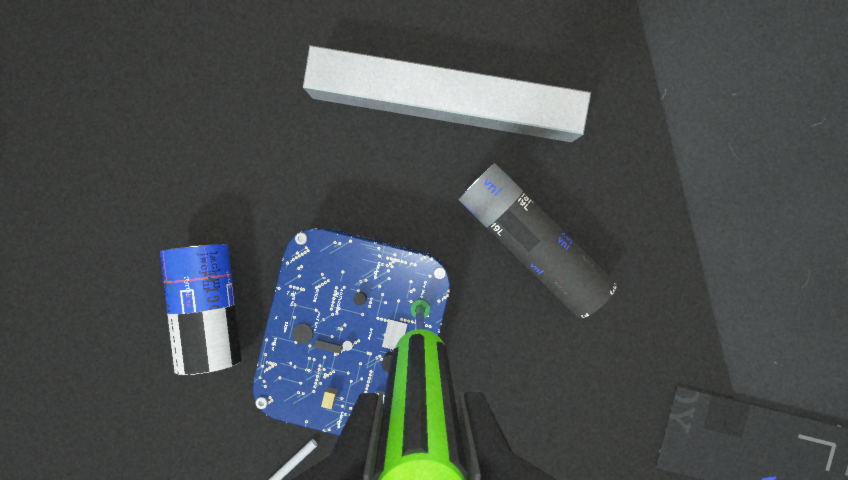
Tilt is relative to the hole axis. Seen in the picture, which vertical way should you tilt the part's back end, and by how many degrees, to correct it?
Up, 5°

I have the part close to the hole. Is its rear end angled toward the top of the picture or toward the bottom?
Bottom

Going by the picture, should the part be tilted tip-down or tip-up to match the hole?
tip-down
